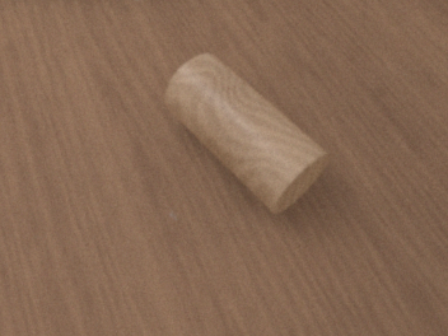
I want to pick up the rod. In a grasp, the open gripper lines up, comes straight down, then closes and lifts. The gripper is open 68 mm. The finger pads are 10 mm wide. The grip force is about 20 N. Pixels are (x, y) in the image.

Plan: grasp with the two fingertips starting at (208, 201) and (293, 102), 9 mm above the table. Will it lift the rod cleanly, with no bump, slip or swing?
Yes.
